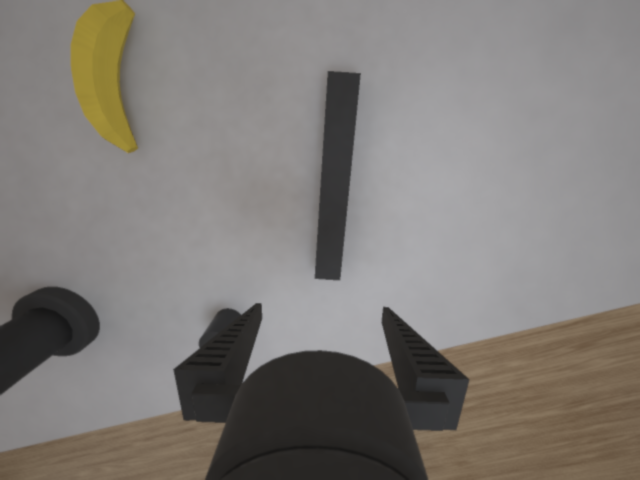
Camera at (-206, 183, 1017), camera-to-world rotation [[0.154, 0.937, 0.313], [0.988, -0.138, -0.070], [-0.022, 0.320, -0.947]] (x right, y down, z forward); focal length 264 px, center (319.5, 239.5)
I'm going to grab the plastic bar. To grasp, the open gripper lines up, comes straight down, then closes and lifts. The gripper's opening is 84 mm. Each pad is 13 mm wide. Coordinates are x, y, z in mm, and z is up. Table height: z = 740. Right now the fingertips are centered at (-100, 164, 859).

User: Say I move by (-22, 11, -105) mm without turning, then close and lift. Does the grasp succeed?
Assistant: Yes

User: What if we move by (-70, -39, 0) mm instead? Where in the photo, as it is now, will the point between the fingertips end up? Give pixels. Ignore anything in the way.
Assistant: (243, 224)

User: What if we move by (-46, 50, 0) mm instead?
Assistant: (389, 240)

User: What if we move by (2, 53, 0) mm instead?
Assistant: (399, 305)

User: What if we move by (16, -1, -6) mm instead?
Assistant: (324, 326)

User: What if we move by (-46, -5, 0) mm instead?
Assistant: (303, 252)

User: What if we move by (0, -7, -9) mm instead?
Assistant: (312, 306)

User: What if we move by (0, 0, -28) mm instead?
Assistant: (322, 292)

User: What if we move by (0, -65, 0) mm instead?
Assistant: (232, 323)
